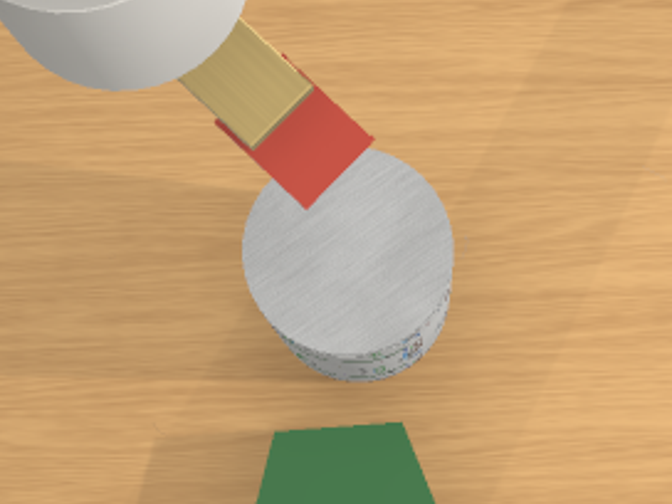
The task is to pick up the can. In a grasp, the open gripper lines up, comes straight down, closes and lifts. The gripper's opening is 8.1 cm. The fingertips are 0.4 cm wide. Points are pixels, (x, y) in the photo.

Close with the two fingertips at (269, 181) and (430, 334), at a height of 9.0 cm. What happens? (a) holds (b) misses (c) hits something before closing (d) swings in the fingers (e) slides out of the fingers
a
